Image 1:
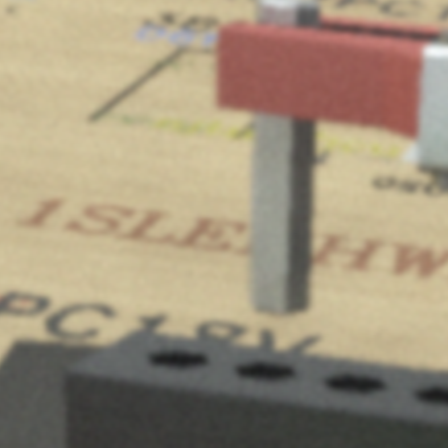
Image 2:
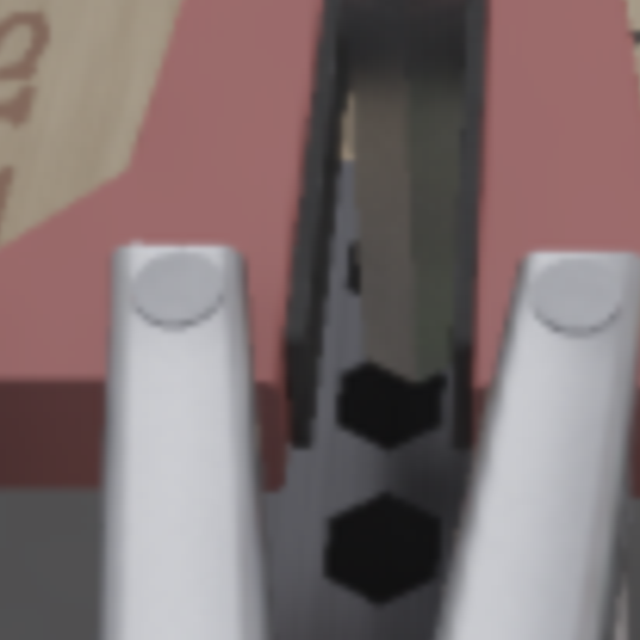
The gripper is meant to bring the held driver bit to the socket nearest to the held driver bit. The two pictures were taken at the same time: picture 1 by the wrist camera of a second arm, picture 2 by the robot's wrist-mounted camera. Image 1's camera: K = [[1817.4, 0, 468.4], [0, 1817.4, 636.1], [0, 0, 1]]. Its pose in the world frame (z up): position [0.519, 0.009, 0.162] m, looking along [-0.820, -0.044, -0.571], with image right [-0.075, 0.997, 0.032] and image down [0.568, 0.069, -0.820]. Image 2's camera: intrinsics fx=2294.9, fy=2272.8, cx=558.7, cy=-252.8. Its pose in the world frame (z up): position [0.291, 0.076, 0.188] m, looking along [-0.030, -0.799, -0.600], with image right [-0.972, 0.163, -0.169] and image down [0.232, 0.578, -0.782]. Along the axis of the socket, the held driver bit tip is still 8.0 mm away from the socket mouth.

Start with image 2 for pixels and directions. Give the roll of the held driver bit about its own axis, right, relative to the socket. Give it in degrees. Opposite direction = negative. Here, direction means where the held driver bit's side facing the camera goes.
-1

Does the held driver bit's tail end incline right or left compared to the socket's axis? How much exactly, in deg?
0°

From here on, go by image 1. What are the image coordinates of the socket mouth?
(266, 371)

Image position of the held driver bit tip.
(278, 308)

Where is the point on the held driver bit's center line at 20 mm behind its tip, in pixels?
(283, 149)

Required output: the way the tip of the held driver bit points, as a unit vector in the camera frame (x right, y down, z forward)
[-0.07, 0.91, 0.41]

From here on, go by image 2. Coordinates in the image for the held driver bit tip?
(418, 337)

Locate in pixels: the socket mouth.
(391, 399)

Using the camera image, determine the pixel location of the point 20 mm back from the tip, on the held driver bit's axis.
(412, 138)

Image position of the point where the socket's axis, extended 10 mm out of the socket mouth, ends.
(387, 309)

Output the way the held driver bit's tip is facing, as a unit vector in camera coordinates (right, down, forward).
[-0.02, 0.79, 0.61]

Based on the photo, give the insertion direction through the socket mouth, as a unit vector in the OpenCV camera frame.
[-0.02, 0.79, 0.61]

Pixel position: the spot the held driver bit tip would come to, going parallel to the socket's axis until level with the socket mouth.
(420, 408)

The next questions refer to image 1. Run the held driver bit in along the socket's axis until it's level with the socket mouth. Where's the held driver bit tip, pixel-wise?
(276, 368)

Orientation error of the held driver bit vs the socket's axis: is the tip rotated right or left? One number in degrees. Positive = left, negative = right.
0
